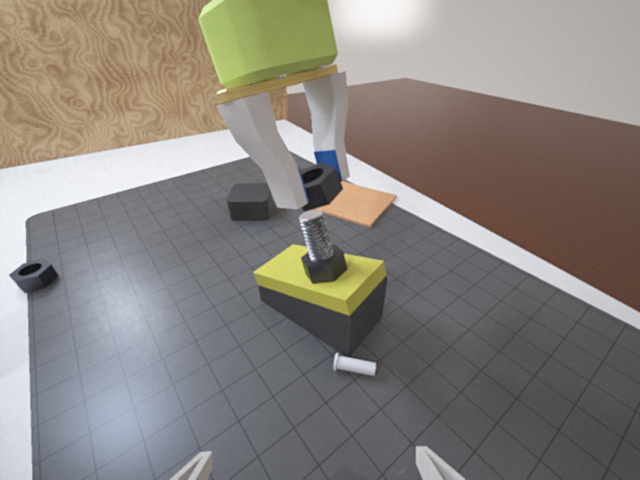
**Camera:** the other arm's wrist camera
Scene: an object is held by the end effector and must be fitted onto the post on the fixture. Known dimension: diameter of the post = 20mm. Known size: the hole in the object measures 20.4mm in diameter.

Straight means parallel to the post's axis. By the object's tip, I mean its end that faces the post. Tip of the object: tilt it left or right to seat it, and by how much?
Left by 10°
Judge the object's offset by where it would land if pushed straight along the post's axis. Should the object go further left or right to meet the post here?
left
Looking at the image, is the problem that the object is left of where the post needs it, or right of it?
It's right of it.
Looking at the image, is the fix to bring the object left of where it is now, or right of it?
The fix is to bring it left.
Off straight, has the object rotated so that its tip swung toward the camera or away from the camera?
Away from the camera
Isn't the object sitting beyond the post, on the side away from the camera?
No
